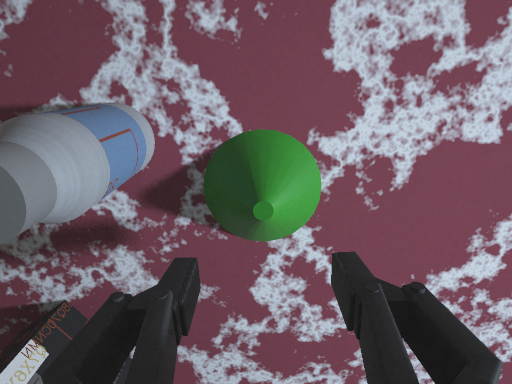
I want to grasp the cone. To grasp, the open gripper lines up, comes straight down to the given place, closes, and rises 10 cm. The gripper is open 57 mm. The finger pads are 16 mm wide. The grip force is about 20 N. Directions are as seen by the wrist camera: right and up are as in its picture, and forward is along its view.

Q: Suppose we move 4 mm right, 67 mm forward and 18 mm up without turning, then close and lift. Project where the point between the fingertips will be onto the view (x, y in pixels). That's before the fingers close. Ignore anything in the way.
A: (267, 217)

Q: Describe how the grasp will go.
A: A finger hits the cone on the way in.
